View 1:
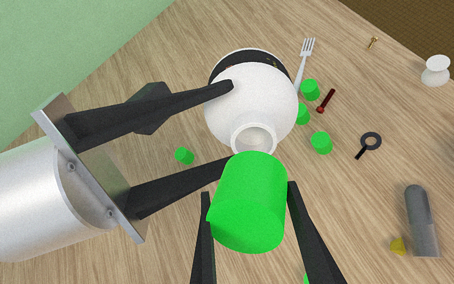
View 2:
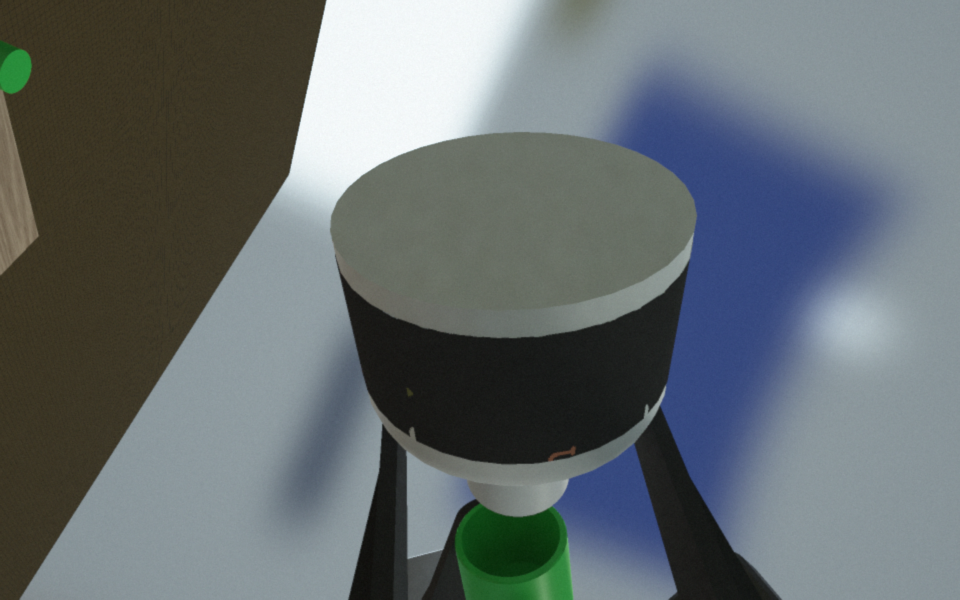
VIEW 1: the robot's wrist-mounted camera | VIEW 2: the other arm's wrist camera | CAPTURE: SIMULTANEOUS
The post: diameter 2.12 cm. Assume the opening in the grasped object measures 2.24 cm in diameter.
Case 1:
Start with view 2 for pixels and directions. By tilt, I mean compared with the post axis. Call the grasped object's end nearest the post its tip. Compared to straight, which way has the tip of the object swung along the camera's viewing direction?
Away from the camera

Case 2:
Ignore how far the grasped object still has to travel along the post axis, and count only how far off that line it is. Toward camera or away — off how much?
1 mm toward the camera.

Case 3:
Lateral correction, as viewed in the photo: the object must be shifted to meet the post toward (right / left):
Right

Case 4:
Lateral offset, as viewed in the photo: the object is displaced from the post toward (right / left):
Left

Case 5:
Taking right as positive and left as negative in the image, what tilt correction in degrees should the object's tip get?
4.7°

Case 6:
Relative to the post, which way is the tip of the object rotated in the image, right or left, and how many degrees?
Left, 4.7 degrees
